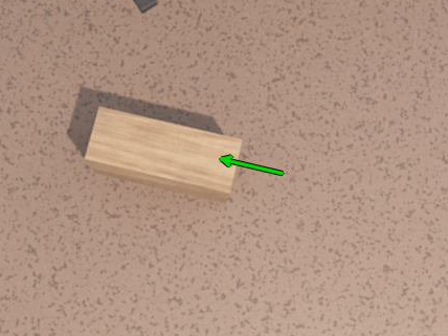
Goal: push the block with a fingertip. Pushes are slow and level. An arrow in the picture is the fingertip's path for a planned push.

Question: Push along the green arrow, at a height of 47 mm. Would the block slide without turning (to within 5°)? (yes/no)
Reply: yes
